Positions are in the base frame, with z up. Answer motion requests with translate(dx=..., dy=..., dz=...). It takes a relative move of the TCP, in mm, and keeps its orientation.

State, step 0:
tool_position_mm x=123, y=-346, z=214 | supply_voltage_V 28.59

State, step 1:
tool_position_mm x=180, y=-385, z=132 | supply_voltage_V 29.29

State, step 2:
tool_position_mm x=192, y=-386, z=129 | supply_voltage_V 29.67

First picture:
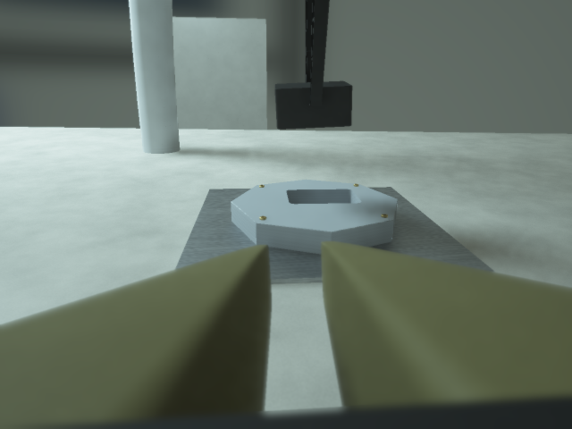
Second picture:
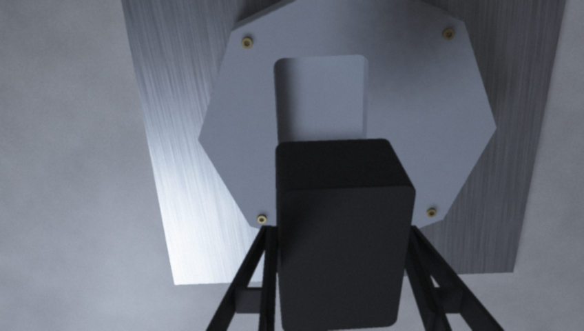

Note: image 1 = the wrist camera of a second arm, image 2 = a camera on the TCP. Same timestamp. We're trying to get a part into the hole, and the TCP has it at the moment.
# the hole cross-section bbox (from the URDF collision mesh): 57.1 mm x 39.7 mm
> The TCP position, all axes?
x=192, y=-386, z=129
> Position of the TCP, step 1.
x=180, y=-385, z=132
